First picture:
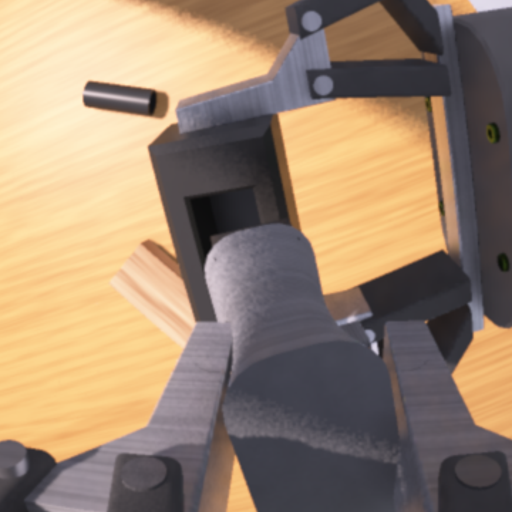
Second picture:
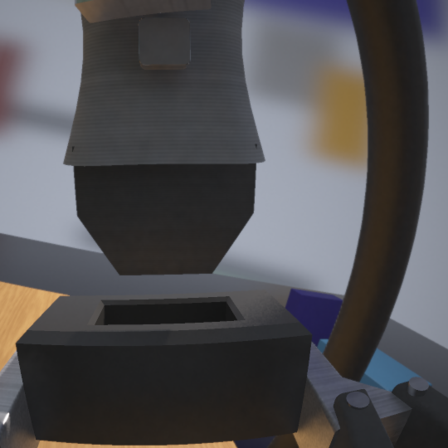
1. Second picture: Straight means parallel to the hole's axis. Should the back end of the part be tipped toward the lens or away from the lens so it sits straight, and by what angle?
Away from the lens, 12°
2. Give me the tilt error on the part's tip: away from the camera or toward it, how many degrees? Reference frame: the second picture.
Away from the camera, 12°
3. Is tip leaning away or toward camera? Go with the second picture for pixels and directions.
away
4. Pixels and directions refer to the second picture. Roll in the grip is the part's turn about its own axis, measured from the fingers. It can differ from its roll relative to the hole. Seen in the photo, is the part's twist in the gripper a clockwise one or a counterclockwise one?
It's a counterclockwise twist.
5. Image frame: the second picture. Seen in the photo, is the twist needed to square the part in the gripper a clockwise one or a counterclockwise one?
It's a clockwise twist.
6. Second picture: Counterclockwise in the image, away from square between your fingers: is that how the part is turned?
Yes
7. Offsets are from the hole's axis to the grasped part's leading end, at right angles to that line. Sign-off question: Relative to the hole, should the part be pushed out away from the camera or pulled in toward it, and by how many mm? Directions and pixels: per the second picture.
Out away from the camera, 6.5 mm
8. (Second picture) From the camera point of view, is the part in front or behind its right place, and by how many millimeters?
In front, 6.5 mm
